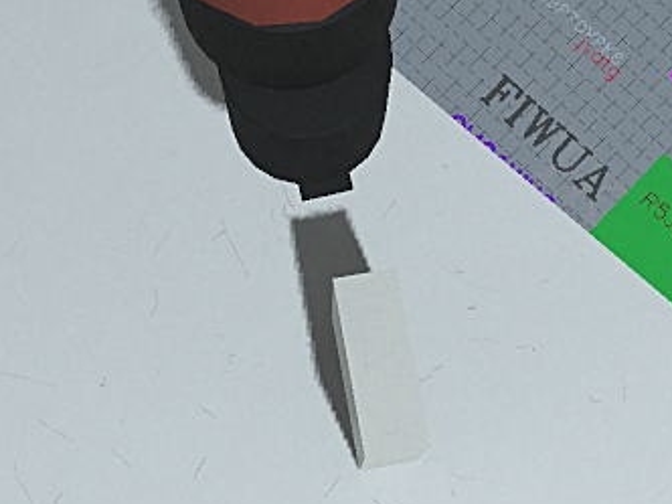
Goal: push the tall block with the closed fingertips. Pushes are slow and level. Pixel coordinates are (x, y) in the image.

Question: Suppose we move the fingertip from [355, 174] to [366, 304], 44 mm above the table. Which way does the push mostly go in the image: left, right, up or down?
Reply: down

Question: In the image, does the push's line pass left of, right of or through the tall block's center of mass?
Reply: Through it

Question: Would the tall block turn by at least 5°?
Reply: No
